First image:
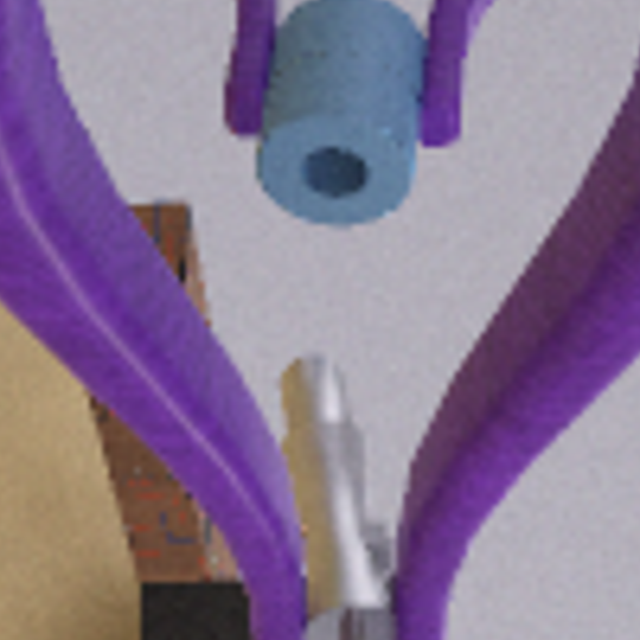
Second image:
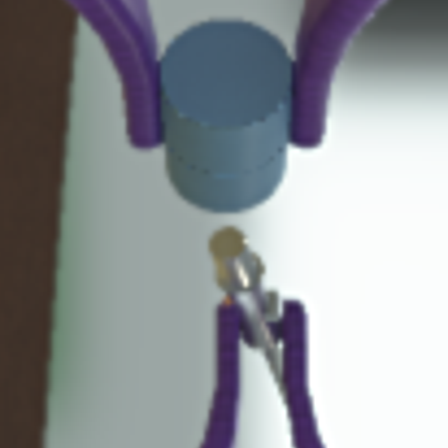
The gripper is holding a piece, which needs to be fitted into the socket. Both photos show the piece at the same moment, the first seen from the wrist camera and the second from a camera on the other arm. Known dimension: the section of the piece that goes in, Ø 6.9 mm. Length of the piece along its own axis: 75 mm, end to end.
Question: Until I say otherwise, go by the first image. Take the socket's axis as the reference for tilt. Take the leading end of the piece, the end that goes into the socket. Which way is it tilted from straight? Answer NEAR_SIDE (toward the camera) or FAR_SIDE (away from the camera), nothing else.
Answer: FAR_SIDE

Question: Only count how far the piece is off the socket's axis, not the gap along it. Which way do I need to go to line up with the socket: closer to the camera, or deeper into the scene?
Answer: Closer to the camera.

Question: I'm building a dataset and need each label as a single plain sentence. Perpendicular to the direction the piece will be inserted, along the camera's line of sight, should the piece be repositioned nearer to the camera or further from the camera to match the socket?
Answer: It should be repositioned nearer to the camera.

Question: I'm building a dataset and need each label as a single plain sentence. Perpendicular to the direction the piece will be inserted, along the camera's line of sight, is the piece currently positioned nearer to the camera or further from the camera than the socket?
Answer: It is positioned further from the camera.

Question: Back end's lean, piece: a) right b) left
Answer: a

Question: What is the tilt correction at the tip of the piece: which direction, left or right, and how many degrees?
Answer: Right, 12°

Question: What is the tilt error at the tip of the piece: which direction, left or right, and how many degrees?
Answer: Left, 12°
